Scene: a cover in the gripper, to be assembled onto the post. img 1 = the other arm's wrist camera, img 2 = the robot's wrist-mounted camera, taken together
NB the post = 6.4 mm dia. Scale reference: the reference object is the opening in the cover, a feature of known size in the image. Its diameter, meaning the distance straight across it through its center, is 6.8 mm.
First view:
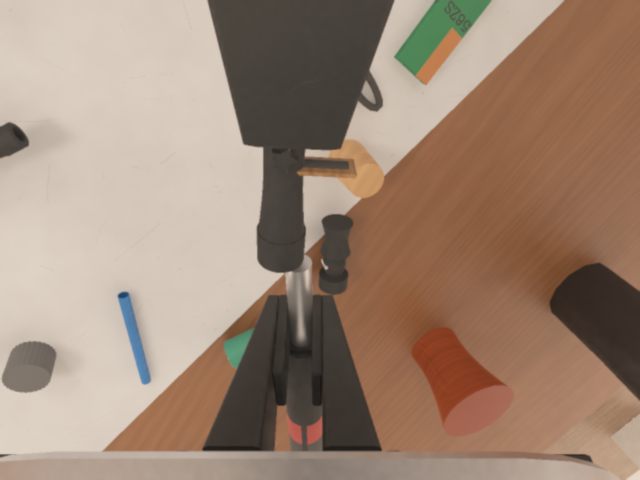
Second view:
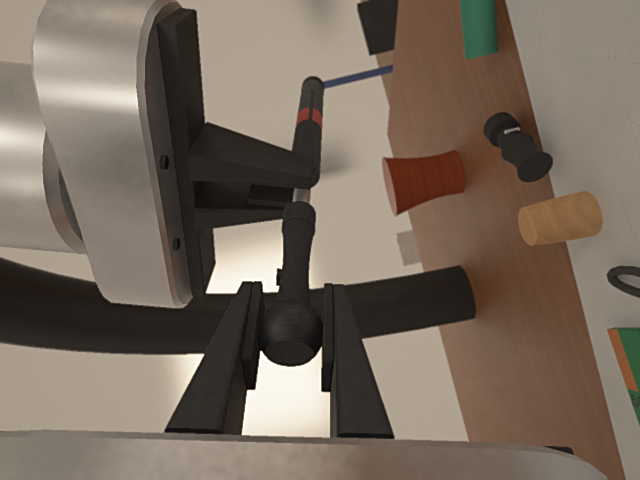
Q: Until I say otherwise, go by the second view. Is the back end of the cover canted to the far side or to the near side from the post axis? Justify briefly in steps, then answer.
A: Leading end at (299, 213)
50 mm back along its center line: (290, 341)
If it were straight, that would be at (287, 330)
The difference has a component of 10.9 px to the far side
At about 2.57 px/mm, that's 10.9 / 2.57 = 4.2 mm
Its back end leans asin(4.2 / 50) = 5° that way, so its leading end points to the near side
Answer: far side

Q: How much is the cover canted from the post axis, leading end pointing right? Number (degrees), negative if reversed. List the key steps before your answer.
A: Leading end at (299, 213)
50 mm back along its center line: (290, 341)
If it were straight, that would be at (287, 330)
The difference has a component of 3.9 px right
At about 4.03 px/mm, that's 3.9 / 4.03 = 1.0 mm
Its back end leans asin(1.0 / 50) = 1° that way, so its leading end points left
Answer: -1

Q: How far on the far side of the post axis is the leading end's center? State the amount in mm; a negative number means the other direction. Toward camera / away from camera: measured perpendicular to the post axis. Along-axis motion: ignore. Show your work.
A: The second view: leading end at (299, 213), post at (299, 219)
The first view: leading end at (280, 257), post at (298, 262)
Let g be the gap along the axis, d the offset away from the second view's camera, and s the offset to the right in the second view
s ≈ -0.1 mm
In the second view it looks -2.2 mm out along the axis: 0.59 g + 0.81 d = -2.2
In the first view it looks 1.5 mm out along the axis: 0.71 g - 0.06 d + 0.7 s = 1.5
Solving: g = 1.9 mm, d = -4.1 mm
Answer: -4.1

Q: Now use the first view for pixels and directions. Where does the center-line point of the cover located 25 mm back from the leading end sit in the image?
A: (283, 164)

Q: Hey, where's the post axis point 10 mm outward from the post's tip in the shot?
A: (296, 230)

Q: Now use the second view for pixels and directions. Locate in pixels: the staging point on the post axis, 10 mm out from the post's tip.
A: (297, 237)

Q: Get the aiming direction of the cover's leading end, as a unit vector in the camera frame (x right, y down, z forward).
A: [0.01, -0.69, 0.72]

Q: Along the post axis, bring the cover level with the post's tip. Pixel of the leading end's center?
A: (300, 210)

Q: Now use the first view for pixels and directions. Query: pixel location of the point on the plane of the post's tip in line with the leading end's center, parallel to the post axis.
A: (281, 263)

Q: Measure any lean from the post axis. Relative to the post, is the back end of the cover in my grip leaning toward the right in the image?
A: Yes

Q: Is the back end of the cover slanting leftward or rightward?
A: It slants rightward.
